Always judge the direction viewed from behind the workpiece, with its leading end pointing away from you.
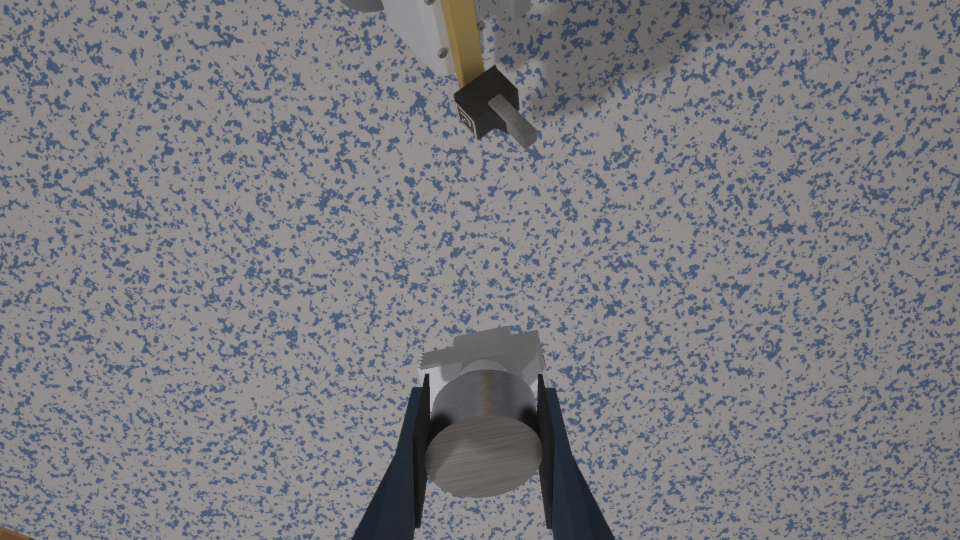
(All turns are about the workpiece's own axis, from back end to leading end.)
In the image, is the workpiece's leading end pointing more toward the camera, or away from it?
Away
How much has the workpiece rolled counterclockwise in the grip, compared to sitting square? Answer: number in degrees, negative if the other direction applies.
12
